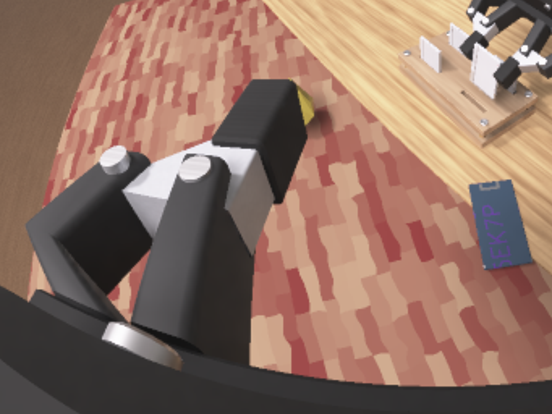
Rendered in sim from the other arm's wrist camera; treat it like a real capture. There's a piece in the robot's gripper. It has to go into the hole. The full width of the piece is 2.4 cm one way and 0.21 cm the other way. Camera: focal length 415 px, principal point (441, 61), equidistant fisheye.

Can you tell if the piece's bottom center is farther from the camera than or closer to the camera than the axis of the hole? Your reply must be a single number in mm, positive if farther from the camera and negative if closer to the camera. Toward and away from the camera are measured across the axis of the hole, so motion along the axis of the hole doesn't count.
-2.2
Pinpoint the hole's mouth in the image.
(473, 100)
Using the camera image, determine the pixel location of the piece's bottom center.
(482, 89)
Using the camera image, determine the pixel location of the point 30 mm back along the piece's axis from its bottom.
(487, 54)
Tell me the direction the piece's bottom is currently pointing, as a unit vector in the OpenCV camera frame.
[-0.06, 0.78, 0.63]
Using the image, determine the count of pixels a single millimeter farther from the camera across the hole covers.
1.0
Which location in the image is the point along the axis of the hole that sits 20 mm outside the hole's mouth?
(475, 80)
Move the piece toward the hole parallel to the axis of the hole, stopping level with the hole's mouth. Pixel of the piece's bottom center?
(480, 103)
